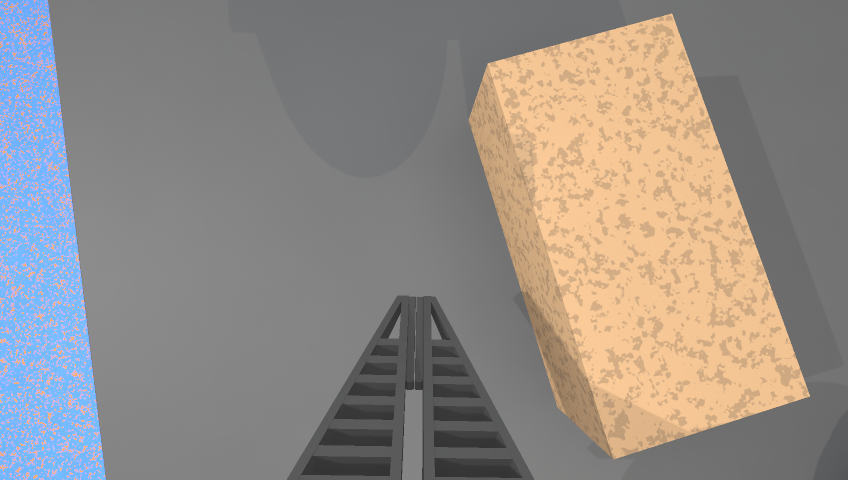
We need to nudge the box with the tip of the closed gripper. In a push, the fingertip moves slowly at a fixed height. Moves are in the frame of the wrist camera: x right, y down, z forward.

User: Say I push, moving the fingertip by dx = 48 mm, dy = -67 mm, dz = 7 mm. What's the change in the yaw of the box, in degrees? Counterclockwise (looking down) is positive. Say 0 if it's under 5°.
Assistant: -21

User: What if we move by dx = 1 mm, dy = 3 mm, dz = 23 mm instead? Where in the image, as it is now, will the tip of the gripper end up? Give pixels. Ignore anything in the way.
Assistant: [419, 298]

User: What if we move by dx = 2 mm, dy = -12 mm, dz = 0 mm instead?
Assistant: [421, 262]
